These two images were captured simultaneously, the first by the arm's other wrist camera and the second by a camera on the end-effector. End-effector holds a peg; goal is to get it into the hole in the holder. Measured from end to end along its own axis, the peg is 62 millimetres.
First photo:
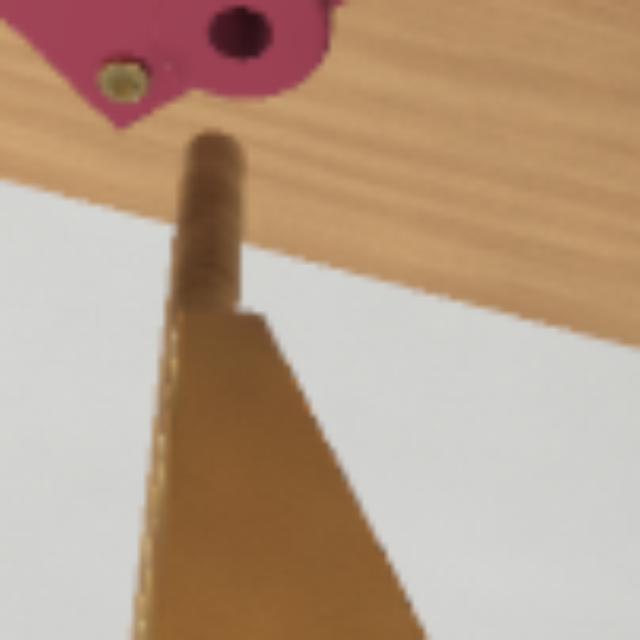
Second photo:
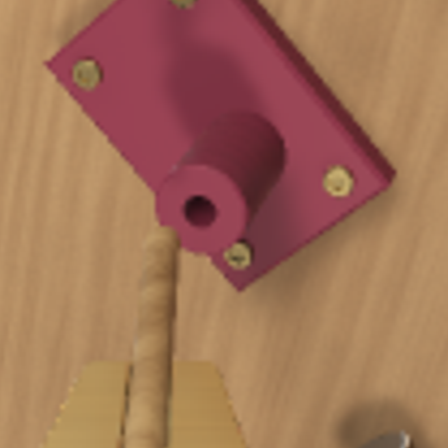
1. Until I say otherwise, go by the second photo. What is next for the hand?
Tilt the peg's rear end 15.9° to the left, pivoting on its tip. Shift the peg 1.5 mm to the right and 1.0 mm toward the bottom of the picture. Then push it straight in.
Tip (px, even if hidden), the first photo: (213, 158)
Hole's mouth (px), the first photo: (240, 33)
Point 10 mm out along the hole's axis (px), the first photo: (230, 123)
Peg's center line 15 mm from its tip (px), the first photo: (205, 261)
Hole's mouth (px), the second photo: (200, 212)
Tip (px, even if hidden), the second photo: (162, 240)
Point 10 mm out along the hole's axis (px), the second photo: (178, 241)
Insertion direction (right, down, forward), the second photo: [0.28, -0.45, 0.85]
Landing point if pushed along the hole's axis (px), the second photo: (190, 204)
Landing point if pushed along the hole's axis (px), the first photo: (226, 47)
